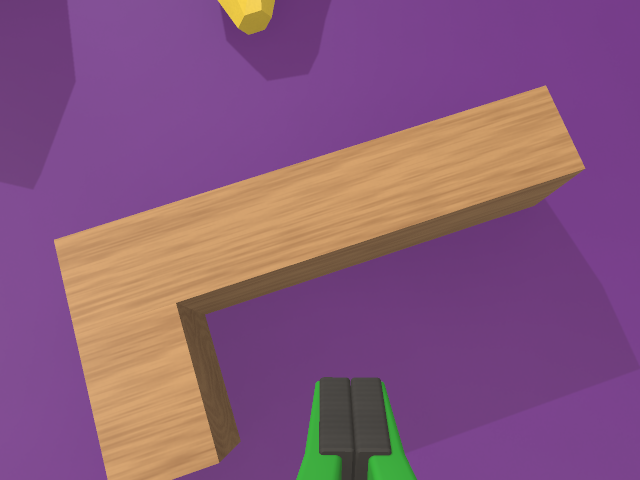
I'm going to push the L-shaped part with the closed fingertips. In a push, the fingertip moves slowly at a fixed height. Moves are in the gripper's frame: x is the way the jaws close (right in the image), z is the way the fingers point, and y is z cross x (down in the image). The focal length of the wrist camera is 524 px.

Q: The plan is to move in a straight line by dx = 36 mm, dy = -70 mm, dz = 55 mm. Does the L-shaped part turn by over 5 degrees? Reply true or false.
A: true
